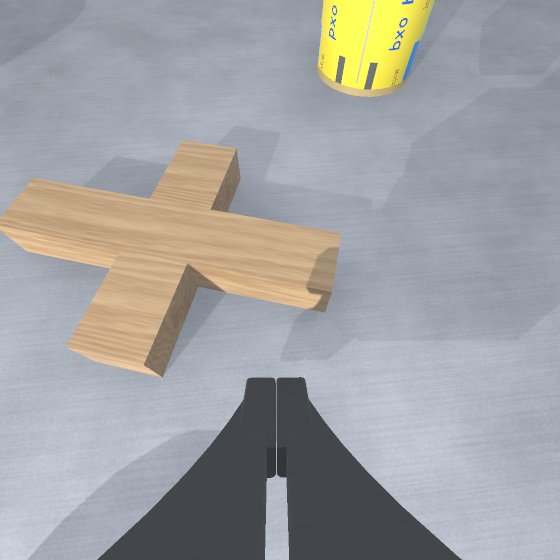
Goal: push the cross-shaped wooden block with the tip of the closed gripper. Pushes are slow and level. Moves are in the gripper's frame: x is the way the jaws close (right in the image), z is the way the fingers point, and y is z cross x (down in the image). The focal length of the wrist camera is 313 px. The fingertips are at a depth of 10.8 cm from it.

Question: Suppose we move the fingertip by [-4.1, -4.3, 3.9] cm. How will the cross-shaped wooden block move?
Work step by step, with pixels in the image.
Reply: The push goes from [276, 389] to [180, 249].
In the image, it goes mostly up.
The center of mass is at [174, 242]. Projected to the push's height, it's at [172, 238].
The push's line passes through the center of mass.
Pushing up, through the center of mass, slides it with almost no turn.
Answer: It slides along with almost no turn.
